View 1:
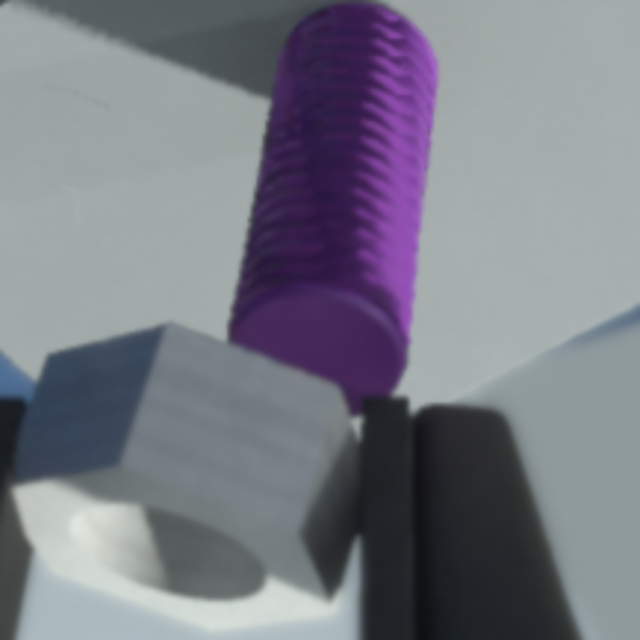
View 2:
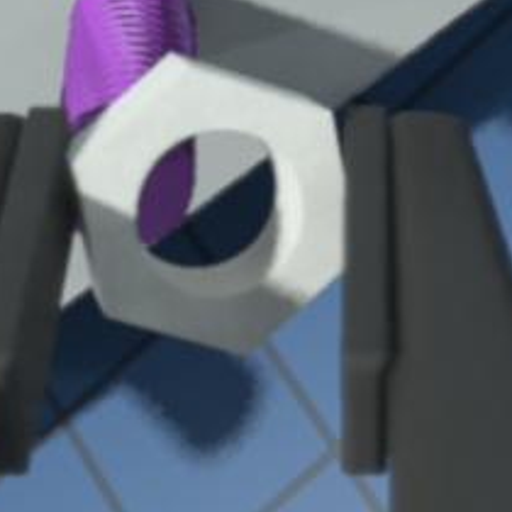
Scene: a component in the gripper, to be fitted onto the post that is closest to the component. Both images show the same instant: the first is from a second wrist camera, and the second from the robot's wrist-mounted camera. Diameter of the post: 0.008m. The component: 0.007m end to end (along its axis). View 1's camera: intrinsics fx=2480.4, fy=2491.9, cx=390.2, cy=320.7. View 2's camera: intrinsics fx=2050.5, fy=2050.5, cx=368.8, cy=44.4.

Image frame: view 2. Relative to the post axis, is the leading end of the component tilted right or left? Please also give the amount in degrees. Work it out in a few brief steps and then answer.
Leading end at [197, 190]
10 mm back along its center line: [230, 224]
If it were straight, that would be at [197, 290]
The difference has a component of 30.1 px right
At about 21.04 px/mm, that's 30.1 / 21.04 = 1.4 mm
Its rear end leans asin(1.4 / 10) = 8° that way, so its leading end points left
So: left, 8°
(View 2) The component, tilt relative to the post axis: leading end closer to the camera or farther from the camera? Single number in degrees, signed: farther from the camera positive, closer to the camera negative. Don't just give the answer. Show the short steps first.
Leading end at [197, 190]
10 mm back along its center line: [230, 224]
If it were straight, that would be at [197, 290]
The difference has a component of 59.3 px closer to the camera
At about 18.21 px/mm, that's 59.3 / 18.21 = 3.3 mm
Its rear end leans asin(3.3 / 10) = 19° that way, so its leading end points farther from the camera
So: 19
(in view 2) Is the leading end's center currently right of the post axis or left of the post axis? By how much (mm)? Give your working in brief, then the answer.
Leading end at [197, 190], post at [122, 186]
Gap along the axis ≈ 2.4 mm
Pushed straight on, it lands at [197, 168]
Its miss has a component of 75.0 px right
Scale that way ≈ 18.85 px/mm
Offset = 75.0 / 18.85 = 4.0 mm
So: right, 4.0 mm
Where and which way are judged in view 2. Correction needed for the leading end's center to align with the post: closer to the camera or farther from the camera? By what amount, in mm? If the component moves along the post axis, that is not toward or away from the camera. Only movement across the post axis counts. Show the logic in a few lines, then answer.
View 2: leading end at [197, 190], post at [122, 186]
View 1: leading end at [214, 410], post at [315, 360]
Let g be the gap along the axis, d the offset away from view 2's camera, and s the offset to the right in view 2
s ≈ 4.0 mm
In view 2 it looks -0.1 mm out along the axis: 0.48 g + 0.88 d - 0.03 s = -0.1
In view 1 it looks 2.7 mm out along the axis: 0.67 g - 0.74 d + 0.04 s = 2.7
Solving: g = 2.4 mm, d = -1.3 mm
So: farther, 1.3 mm
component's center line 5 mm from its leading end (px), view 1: [181, 515]
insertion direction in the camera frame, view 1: [0.08, -0.65, 0.75]
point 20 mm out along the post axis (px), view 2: [107, 401]
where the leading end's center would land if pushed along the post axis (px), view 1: [221, 372]
